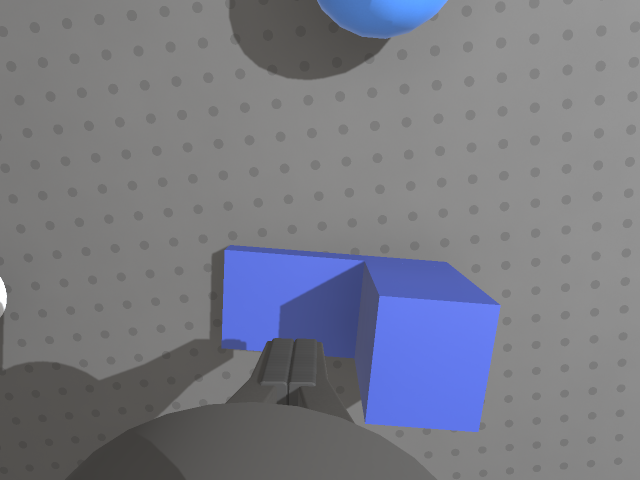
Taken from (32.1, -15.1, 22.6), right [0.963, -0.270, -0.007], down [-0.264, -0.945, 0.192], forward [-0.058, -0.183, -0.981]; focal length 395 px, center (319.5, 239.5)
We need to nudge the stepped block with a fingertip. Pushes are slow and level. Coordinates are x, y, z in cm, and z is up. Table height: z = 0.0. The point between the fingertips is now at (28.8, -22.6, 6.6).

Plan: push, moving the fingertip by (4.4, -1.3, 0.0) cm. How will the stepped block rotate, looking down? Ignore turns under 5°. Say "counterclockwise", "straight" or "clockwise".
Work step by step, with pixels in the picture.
The push goes from (294, 352) to (399, 354).
In the picture, it goes mostly right.
The center of mass is at (382, 323). Projected to the push's height, it's at (395, 357).
The push's line passes through the center of mass.
Pushing right, through the center of mass, slides it with almost no turn.
Answer: straight

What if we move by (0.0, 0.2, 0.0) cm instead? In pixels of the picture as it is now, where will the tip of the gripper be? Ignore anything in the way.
(293, 348)

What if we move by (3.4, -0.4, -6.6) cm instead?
(358, 292)
